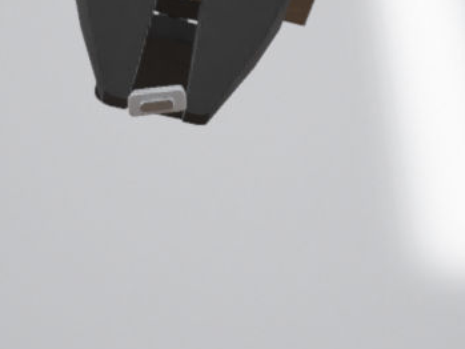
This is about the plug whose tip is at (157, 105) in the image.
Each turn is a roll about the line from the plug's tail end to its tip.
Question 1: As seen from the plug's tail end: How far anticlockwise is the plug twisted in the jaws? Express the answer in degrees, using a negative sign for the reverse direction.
-19
